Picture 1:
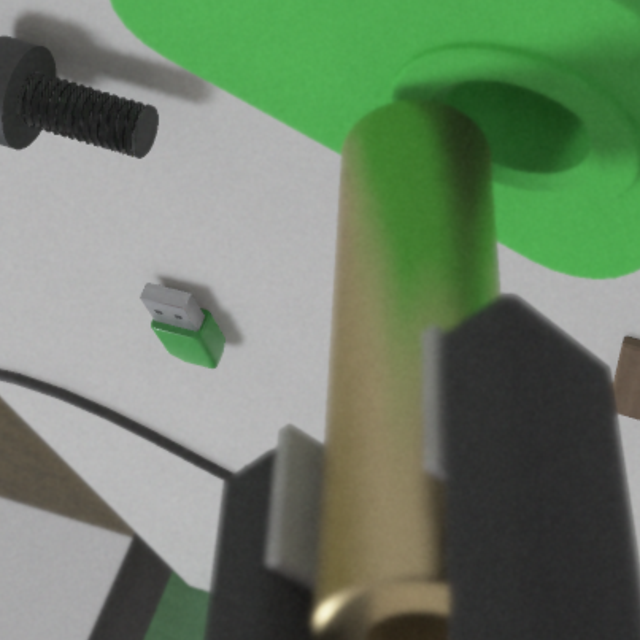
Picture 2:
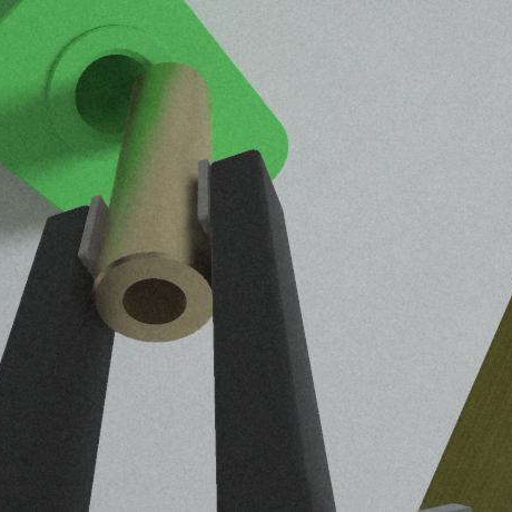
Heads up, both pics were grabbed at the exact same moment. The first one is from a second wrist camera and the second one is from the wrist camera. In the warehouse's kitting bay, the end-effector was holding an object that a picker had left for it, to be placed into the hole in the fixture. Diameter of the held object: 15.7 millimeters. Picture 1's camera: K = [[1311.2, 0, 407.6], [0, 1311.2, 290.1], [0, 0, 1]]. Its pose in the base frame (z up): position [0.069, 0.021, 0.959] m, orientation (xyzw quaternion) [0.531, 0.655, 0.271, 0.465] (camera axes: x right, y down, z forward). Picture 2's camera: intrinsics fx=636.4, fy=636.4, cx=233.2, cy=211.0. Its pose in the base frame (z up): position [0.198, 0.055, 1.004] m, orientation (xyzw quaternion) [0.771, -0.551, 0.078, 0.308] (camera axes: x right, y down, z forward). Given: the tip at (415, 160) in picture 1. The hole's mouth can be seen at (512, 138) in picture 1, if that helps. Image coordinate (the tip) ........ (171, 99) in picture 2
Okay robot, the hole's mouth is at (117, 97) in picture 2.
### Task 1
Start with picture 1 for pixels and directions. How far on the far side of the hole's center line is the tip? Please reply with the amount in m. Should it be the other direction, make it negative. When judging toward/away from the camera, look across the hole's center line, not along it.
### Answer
0.0047

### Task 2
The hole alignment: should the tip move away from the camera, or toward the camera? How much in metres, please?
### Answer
Toward, 0.0047 m

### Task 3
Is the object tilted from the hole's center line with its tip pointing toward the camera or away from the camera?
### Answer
Away

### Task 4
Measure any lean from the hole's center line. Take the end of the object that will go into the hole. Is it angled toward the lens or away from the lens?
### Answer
Away from the lens

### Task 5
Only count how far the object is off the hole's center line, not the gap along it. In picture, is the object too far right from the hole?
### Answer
No

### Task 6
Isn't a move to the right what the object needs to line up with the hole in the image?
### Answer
Yes
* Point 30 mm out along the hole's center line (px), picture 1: (419, 397)
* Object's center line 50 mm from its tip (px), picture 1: (418, 564)
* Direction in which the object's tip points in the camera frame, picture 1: [0.00, -0.69, 0.72]
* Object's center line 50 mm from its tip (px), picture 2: (157, 267)
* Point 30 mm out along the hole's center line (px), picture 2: (178, 144)
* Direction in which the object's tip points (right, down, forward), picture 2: [-0.04, -0.59, 0.81]
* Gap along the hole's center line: 0.0037 m
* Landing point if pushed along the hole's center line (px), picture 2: (164, 95)
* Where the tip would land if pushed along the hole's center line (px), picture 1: (427, 132)

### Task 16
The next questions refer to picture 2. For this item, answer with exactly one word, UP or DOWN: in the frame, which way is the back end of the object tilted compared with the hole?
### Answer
DOWN

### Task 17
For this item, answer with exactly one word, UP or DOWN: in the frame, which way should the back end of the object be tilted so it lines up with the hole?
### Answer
UP
